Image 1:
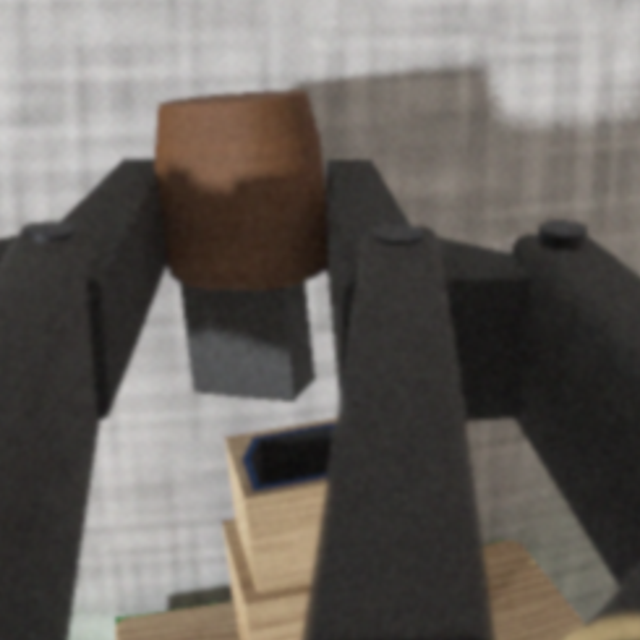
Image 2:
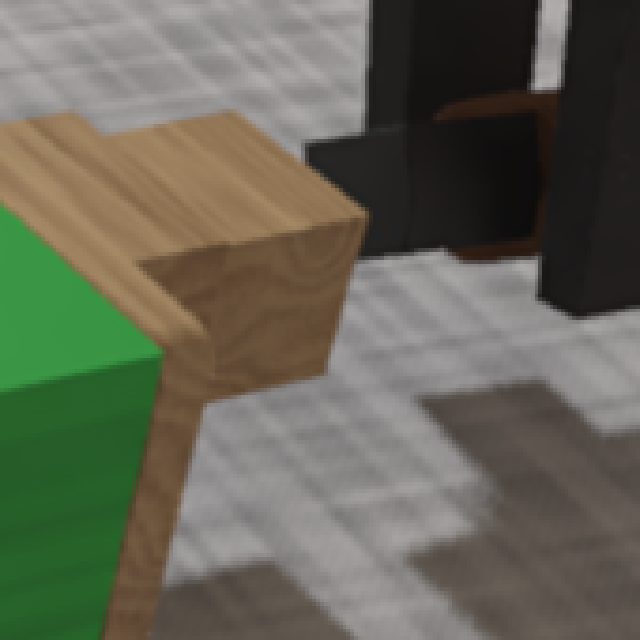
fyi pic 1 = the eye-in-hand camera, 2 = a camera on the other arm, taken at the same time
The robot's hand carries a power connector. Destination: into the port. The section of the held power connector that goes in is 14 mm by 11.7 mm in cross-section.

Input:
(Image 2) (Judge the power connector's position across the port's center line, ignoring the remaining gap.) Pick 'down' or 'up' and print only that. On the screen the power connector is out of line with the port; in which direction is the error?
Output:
up
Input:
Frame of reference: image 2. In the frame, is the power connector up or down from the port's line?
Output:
It's up from the line in the frame.
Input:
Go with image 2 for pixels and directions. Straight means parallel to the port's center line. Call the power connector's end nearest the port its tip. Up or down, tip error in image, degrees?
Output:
Up 4°
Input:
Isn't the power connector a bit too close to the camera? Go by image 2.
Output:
No
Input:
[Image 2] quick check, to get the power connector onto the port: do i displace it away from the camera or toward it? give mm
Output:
toward the camera, 3.7 mm
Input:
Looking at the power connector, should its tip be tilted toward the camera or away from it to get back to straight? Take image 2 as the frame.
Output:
away
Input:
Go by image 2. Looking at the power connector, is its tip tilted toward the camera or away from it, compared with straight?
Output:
toward
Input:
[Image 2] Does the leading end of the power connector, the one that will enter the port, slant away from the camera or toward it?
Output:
toward
